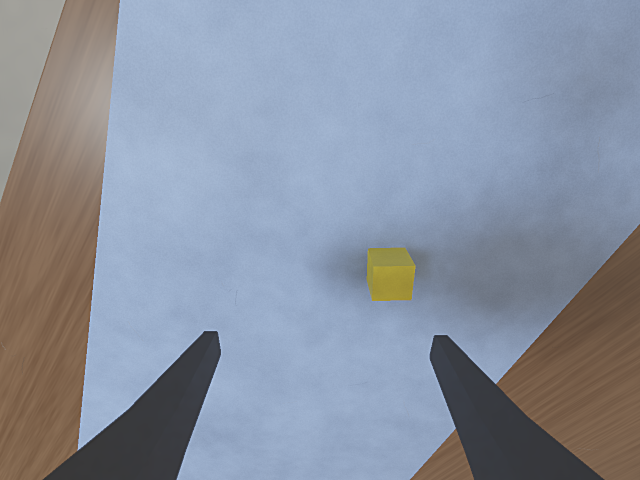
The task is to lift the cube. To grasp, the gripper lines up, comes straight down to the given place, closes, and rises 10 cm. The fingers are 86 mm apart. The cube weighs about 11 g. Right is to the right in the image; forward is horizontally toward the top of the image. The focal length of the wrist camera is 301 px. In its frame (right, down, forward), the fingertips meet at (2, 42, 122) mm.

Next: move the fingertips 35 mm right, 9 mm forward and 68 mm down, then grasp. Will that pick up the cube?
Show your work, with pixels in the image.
Open fingertips: (311, 248) and (455, 251)
Their height above the table: 6 mm
Way in: clear.
The fingers overlap it by 17 mm from their tips.
Width at the pads: 22 mm
Once gripped, the pads press on it head-on.
Weight: about 11 g
Center of mass: (389, 273), 10 mm horizontally from the middle of where it's gripped
The pads can hold that.
Answer: Yes

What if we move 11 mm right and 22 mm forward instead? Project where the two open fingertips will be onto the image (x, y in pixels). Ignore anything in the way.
(240, 297) and (468, 301)

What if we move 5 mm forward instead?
(218, 333) and (433, 336)

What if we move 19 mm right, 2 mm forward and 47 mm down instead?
(281, 277) and (438, 280)

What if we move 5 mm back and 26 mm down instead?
(237, 311) and (412, 314)
